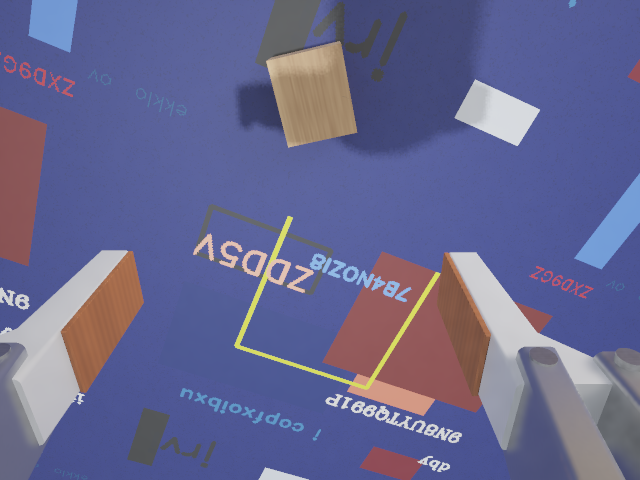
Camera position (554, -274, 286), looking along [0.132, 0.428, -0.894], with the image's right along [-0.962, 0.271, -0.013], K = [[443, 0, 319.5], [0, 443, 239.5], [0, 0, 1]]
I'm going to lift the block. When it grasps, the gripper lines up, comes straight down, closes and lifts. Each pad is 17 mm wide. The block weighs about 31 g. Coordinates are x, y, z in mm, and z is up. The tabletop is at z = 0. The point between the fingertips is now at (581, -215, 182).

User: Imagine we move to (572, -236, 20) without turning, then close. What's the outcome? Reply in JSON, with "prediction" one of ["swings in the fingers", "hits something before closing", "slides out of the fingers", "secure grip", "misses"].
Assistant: {"prediction": "secure grip"}
